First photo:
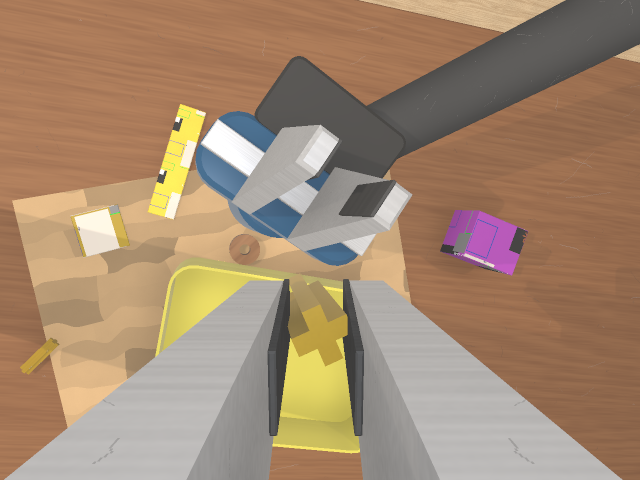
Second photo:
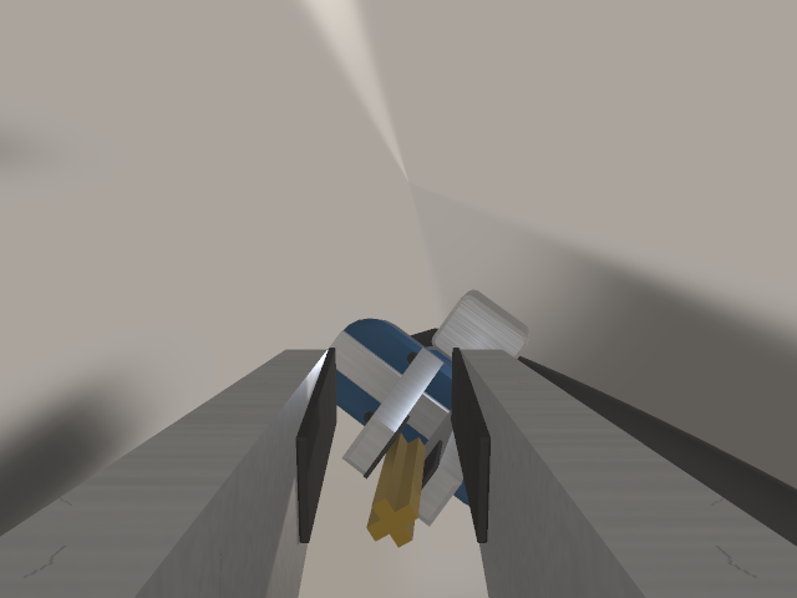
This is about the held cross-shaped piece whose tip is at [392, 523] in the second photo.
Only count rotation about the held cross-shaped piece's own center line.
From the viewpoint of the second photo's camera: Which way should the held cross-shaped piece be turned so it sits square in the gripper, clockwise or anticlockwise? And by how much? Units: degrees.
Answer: anticlockwise, 23°
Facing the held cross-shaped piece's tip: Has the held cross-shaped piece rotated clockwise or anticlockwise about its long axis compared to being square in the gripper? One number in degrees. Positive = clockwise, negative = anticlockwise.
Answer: 23
